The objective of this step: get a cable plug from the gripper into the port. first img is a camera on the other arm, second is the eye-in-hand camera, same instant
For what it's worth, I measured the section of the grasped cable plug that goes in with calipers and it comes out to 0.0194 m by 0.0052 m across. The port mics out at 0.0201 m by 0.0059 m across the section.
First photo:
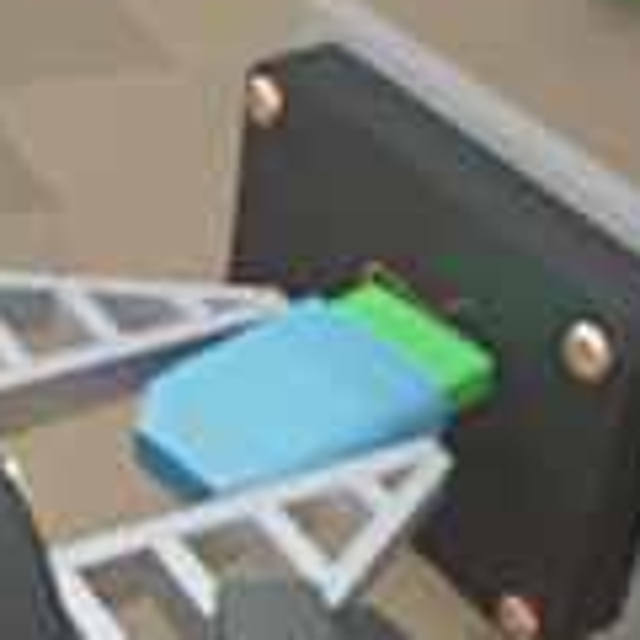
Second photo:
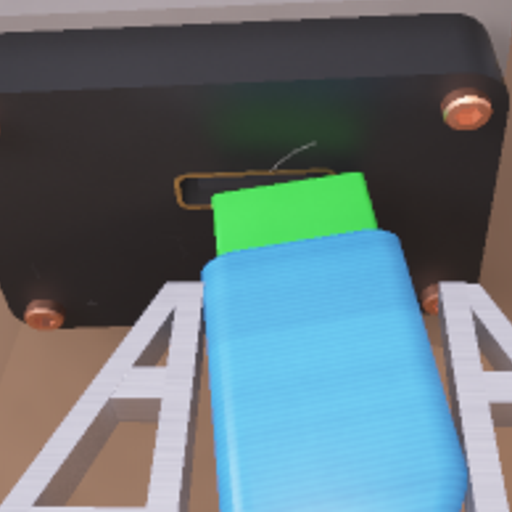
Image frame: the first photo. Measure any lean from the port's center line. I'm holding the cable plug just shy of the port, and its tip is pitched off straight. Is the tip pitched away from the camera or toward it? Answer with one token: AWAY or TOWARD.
AWAY
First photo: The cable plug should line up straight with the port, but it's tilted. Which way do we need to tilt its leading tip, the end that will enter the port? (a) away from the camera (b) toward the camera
b
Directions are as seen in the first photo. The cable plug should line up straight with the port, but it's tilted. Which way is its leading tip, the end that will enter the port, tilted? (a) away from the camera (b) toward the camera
a
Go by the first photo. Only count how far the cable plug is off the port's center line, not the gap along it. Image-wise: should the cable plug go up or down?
Up
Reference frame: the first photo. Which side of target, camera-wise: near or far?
Near.
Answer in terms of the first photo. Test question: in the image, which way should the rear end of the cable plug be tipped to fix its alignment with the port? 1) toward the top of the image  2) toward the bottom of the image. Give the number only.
1
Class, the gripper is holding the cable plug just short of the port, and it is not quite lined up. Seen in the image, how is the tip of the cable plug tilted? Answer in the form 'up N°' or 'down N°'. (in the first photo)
up 7°
